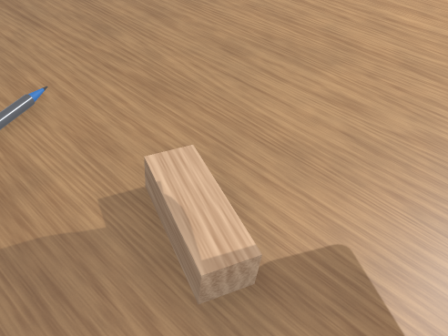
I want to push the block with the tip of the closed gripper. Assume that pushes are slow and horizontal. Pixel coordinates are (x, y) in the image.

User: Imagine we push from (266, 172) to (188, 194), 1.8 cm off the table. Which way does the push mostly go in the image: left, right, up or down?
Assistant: left

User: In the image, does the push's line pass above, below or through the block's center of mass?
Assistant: Above it

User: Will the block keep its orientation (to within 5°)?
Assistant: No.
